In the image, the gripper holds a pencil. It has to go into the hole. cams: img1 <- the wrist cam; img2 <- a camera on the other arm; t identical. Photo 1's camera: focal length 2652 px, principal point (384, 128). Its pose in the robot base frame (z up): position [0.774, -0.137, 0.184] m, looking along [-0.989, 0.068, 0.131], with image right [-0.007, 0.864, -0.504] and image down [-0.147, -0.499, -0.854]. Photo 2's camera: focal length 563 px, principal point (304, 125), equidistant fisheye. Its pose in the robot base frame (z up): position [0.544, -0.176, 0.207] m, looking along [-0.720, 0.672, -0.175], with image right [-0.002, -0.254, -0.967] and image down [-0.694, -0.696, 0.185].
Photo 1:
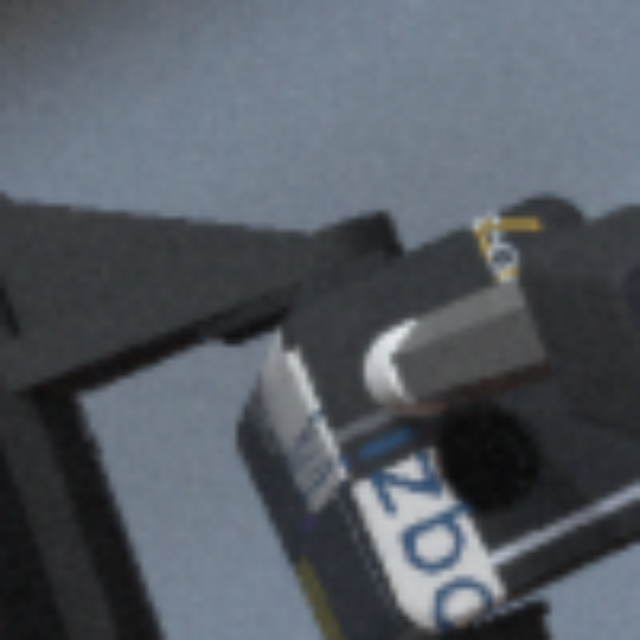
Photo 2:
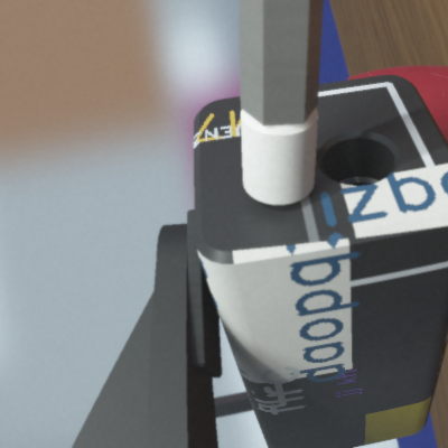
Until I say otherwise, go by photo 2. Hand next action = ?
Tilt the pencil's back end 6 degrees left and 3 degrees toward the camera, pivoting on its leading end. Move the pencil 12 mm right and 6 mm away from the camera. Then slide it straight in.
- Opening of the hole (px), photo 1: (490, 460)
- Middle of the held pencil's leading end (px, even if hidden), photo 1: (407, 372)
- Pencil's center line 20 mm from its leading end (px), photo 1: (449, 357)
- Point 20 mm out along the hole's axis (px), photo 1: (521, 434)
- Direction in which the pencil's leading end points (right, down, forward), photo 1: [-0.20, 0.16, 0.97]
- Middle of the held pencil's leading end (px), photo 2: (278, 186)
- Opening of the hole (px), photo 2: (358, 156)
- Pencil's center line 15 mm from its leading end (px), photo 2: (279, 94)
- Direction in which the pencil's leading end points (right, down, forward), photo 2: [-0.04, 0.83, 0.56]
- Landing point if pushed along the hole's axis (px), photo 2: (279, 189)
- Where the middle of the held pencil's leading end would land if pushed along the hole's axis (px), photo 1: (407, 372)
